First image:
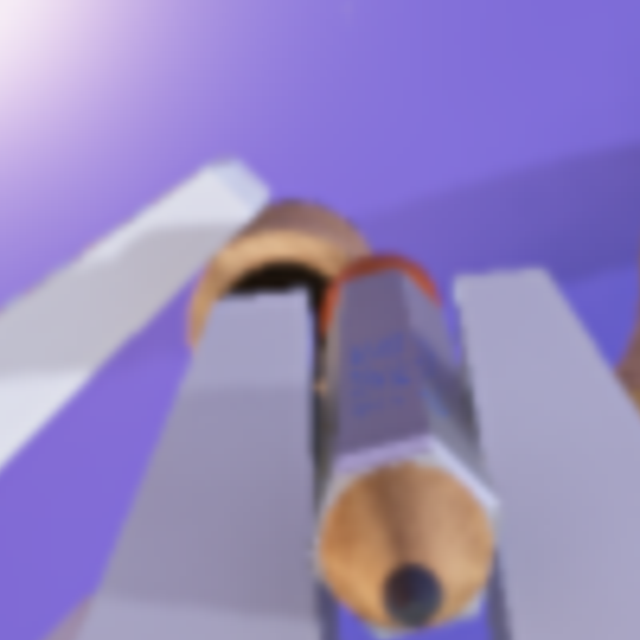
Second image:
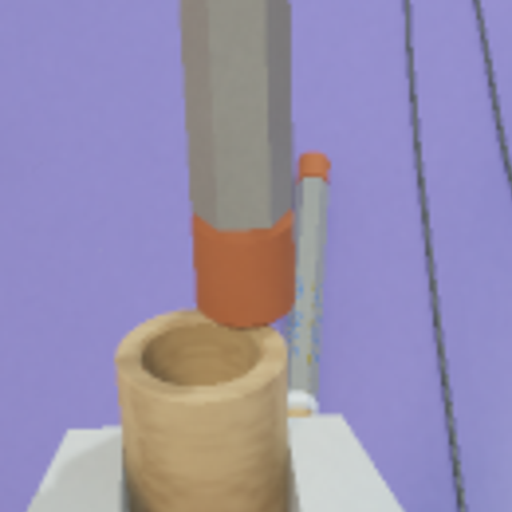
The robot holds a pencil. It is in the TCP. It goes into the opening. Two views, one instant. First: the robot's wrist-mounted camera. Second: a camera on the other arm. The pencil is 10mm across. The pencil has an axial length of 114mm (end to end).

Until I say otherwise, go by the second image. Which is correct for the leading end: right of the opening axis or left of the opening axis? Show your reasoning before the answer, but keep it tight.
Leading end at (245, 308), opening at (200, 350)
Gap along the axis ≈ 0.2 mm
Pushed straight in, it lands at (246, 309)
Its miss has a component of 47.1 px right
Scale that way ≈ 10.06 px/mm
Offset = 47.1 / 10.06 = 4.7 mm
Answer: right

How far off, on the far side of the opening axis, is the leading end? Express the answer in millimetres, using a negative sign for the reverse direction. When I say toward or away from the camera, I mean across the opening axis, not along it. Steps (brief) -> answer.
Leading end at (245, 308), opening at (200, 350)
Gap along the axis ≈ 0.2 mm
Pushed straight in, it lands at (246, 309)
Its miss has a component of 38.7 px away from the camera
Scale that way ≈ 5.35 px/mm
Offset = 38.7 / 5.35 = 7.2 mm
Answer: 7.2

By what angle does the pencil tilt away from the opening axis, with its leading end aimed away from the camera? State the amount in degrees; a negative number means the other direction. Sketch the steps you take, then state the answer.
If it were straight, the pencil would be seen about 59° from end-on
It's seen about 59° from end-on
Its tail end leans 59 - 59 = 0°
Answer: 0

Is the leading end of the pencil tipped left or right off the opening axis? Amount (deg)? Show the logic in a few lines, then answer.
Leading end at (245, 308)
20 mm back along its center line: (239, 126)
If it were straight, that would be at (239, 126)
The difference has a component of 0.1 px right
At about 10.63 px/mm, that's 0.1 / 10.63 = 0.0 mm
Its tail end leans asin(0.0 / 20) = 0° that way
Answer: 0 deg

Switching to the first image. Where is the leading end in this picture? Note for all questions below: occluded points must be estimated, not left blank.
(382, 308)

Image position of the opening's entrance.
(284, 326)

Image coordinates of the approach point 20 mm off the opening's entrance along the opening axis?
(278, 358)

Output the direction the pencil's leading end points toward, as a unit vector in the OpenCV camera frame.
[-0.06, -0.12, 0.99]

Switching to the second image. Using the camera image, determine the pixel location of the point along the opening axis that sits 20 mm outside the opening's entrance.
(190, 164)

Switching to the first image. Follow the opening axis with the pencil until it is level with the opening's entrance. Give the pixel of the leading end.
(382, 308)
